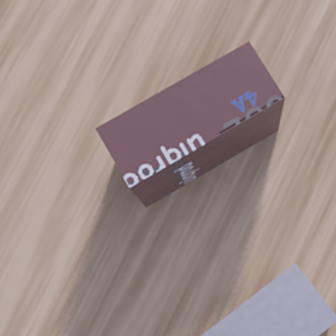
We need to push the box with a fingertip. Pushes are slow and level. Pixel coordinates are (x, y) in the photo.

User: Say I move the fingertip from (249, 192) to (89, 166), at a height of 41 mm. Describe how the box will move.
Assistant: It slides, and turns clockwise by about 30° (seen from above).
